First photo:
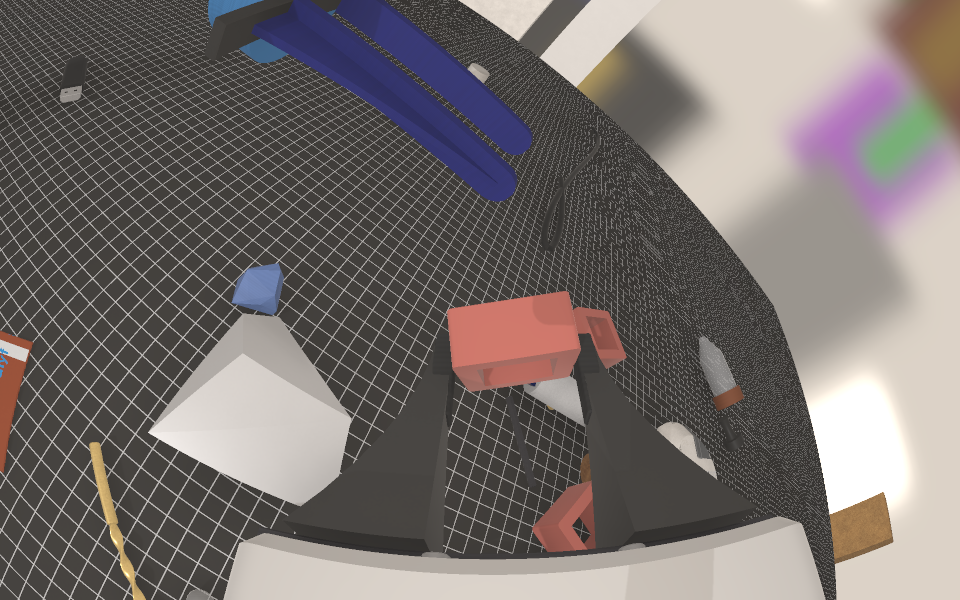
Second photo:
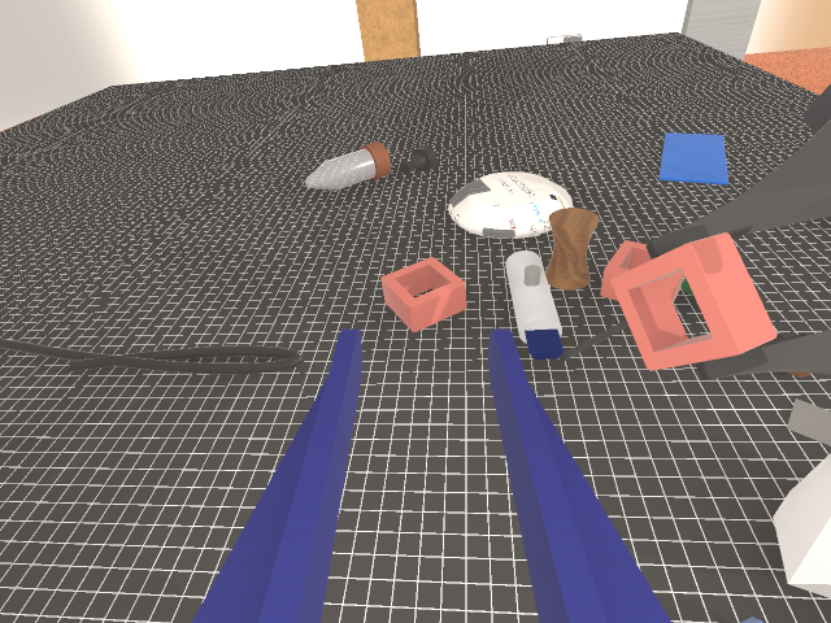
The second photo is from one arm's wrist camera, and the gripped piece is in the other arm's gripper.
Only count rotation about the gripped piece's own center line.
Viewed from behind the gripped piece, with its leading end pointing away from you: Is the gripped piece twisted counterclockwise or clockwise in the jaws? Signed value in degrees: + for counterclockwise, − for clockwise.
5
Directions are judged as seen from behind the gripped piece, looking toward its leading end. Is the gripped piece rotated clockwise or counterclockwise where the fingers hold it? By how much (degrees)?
Counterclockwise, 5°
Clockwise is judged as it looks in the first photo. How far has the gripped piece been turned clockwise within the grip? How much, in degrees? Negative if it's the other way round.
-5
